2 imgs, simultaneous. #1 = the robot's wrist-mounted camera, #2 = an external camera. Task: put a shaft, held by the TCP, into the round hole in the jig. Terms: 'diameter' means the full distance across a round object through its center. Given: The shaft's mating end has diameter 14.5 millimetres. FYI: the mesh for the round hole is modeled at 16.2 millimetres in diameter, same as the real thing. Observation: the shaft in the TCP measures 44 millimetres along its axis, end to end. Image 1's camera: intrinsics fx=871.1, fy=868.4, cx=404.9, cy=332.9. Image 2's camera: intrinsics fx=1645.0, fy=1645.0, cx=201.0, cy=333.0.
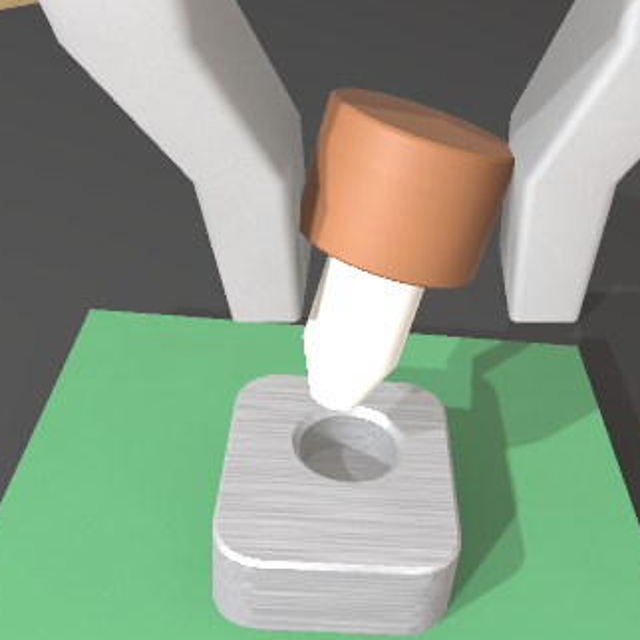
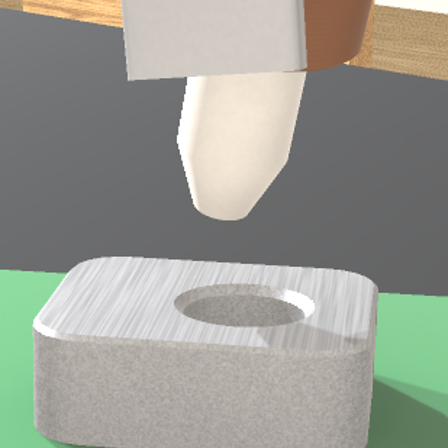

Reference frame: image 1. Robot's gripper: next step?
Swing the shaft's rear end 11 degrees left and 11 degrees closer to the camera, pivoting on its tip. Move the shaft 3.1 mm right and 4.0 mm farther from the camera. Then guide it straight in.
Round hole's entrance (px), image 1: (349,441)
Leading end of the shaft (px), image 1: (334,397)
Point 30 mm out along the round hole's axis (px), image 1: (366,287)
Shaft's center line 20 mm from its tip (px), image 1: (373,280)
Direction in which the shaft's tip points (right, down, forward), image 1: [-0.31, 0.87, 0.38]
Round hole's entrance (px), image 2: (244,304)
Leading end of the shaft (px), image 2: (221,206)
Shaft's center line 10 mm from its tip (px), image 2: (234,138)
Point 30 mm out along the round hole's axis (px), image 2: (251,78)
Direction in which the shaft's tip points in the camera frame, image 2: [-0.17, 0.83, 0.53]
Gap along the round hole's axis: 12.3 mm
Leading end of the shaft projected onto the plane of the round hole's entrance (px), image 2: (218,295)
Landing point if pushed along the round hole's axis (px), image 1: (328,456)
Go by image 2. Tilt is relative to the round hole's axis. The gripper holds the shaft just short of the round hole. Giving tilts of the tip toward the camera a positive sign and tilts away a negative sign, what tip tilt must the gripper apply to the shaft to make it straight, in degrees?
+13°
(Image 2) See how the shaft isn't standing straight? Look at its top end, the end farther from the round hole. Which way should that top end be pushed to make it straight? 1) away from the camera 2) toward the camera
1
